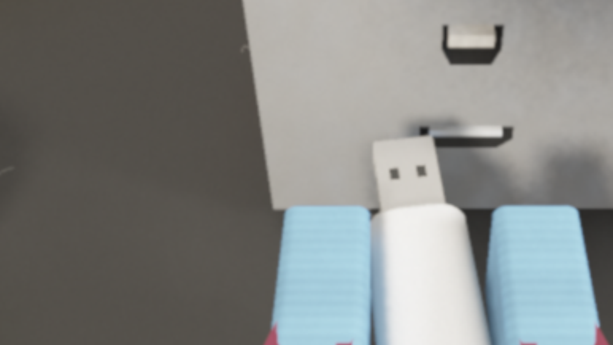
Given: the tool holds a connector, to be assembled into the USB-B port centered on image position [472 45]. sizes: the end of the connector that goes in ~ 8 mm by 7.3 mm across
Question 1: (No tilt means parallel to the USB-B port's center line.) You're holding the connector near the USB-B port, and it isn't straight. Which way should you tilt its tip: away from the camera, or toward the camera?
away
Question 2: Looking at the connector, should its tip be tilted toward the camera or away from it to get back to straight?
away
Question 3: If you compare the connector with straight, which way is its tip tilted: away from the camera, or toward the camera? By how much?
Toward the camera, 4 degrees
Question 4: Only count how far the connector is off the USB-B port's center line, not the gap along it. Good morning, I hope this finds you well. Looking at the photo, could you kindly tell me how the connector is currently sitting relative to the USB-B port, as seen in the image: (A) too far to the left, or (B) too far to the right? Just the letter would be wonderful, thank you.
A
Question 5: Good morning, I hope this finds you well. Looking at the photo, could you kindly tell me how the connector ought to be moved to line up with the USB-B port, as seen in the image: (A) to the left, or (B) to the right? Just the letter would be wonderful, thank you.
B
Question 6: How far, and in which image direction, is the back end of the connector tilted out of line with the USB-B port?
7° to the right
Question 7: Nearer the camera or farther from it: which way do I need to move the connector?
Nearer the camera.
